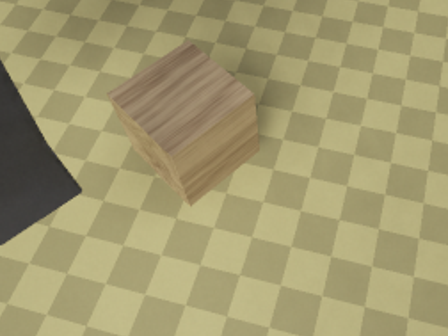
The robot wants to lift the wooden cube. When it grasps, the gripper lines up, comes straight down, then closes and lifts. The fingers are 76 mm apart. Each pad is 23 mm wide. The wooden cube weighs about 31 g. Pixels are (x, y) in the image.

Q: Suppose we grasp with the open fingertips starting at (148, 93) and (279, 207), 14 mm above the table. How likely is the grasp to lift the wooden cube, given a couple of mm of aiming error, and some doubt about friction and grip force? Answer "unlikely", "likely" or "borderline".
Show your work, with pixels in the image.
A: Way in: clear.
The fingers overlap it by 24 mm from their tips.
Width at the pads: 37 mm
Once gripped, the pads press on it head-on.
Weight: about 31 g
Center of mass: (189, 124), 0 mm horizontally from the middle of where it's gripped
The pads can hold that.
Answer: likely
